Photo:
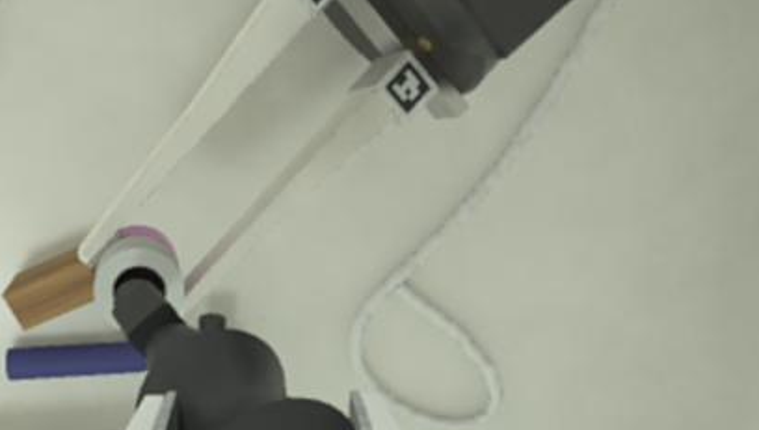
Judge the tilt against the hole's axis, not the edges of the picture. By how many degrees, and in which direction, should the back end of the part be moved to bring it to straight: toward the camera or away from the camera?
2°, toward the camera
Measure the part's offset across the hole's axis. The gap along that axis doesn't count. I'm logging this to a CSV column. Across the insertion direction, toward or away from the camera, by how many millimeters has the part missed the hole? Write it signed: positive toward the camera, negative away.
1
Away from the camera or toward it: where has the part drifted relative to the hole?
Toward it
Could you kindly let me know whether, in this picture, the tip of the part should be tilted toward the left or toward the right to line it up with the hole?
The tip should be tilted toward the right.
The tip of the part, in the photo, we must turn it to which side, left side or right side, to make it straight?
right
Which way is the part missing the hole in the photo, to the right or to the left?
It's missing it to the left.
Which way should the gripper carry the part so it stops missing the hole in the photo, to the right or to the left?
It should carry it to the right.
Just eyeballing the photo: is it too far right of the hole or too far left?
It's too far left.
